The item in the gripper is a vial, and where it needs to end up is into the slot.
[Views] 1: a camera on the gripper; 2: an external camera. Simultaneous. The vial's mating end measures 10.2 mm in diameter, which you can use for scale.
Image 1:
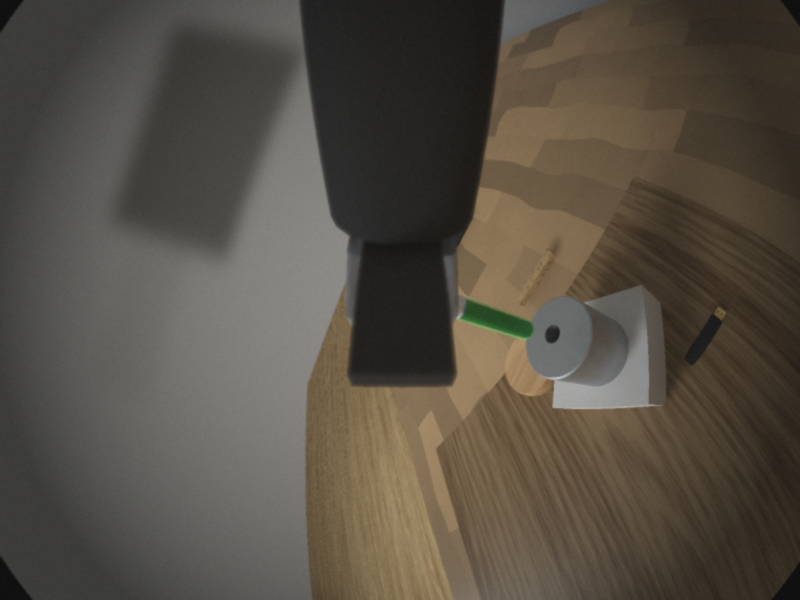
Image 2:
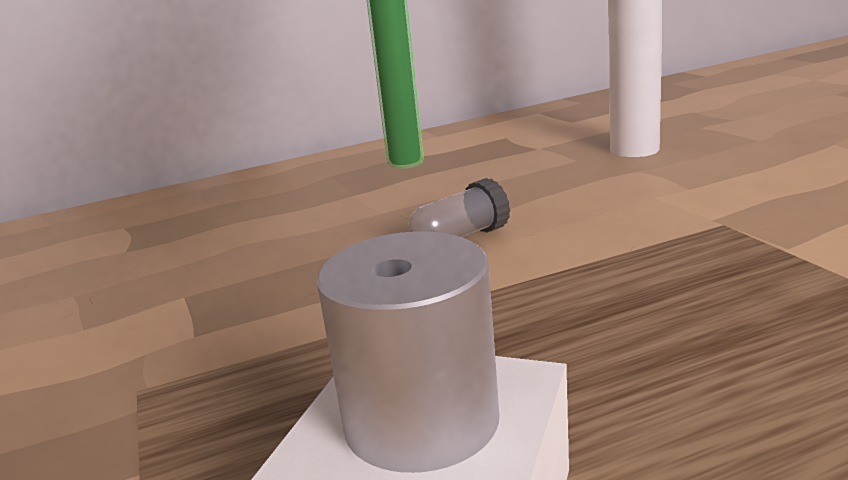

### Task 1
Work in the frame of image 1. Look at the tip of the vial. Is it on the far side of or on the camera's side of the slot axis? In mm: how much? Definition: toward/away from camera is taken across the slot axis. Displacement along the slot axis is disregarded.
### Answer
camera's side, 7.7 mm

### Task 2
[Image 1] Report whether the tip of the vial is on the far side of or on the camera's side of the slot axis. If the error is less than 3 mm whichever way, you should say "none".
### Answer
camera's side

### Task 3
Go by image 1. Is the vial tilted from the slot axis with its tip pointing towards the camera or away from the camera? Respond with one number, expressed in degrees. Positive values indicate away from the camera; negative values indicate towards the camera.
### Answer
0

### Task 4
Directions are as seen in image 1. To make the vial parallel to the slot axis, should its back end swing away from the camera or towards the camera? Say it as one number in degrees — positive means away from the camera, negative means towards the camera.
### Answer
0
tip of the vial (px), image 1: (528, 330)
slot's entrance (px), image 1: (552, 334)
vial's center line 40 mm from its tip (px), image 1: (467, 310)
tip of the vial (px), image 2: (405, 163)
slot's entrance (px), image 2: (392, 267)
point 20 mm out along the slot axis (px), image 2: (383, 202)
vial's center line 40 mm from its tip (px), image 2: (388, 11)
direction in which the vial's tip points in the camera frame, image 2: [0.10, 0.91, 0.39]
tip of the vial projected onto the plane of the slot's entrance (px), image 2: (416, 259)
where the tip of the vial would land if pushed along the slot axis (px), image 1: (560, 341)
